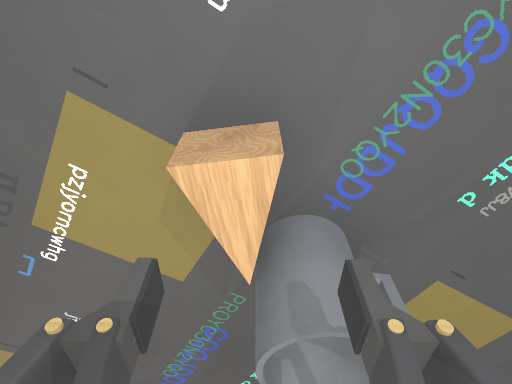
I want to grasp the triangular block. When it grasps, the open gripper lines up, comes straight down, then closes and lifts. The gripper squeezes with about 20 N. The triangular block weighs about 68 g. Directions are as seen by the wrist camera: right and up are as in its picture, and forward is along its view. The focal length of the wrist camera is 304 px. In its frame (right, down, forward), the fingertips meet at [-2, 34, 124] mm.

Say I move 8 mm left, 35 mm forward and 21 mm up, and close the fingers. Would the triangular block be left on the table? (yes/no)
yes

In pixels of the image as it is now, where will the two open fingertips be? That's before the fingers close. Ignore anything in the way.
[166, 216] and [306, 217]

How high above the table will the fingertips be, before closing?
49 mm
